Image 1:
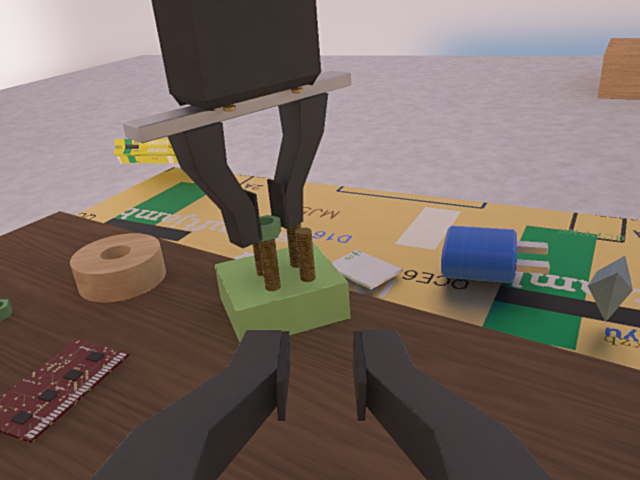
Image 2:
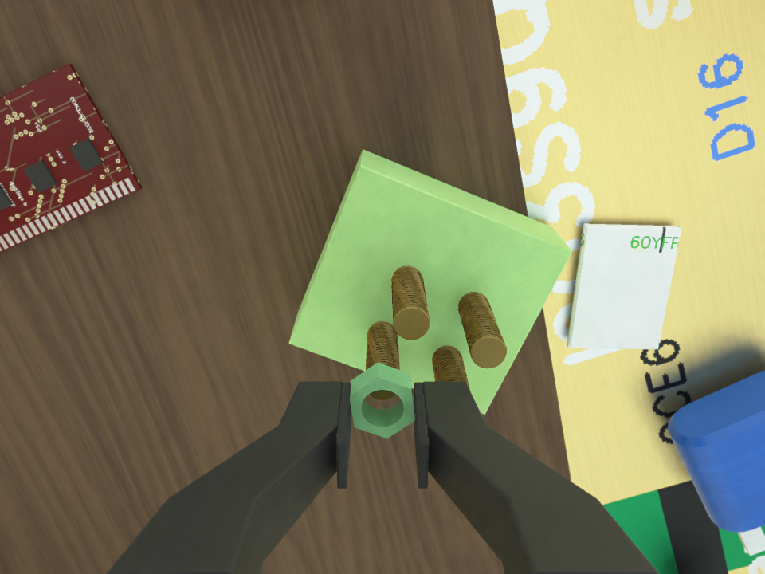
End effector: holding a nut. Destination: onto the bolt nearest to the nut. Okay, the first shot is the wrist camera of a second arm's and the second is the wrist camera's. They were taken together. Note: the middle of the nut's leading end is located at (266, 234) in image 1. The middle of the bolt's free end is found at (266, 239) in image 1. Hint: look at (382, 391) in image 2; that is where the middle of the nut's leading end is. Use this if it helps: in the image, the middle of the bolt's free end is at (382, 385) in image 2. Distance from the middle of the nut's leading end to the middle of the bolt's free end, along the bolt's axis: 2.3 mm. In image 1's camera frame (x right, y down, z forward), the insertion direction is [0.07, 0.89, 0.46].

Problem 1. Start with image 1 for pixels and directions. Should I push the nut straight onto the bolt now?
Yes. It's lined up and straight, so push it straight on.
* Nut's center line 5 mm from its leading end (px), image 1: (264, 224)
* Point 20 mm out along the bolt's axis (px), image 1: (261, 199)
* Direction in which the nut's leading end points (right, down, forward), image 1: [0.07, 0.89, 0.46]
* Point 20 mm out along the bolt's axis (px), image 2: (382, 438)
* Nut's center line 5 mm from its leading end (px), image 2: (382, 403)
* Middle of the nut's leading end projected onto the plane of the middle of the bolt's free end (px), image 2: (382, 386)
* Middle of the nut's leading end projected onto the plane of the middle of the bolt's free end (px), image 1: (266, 239)
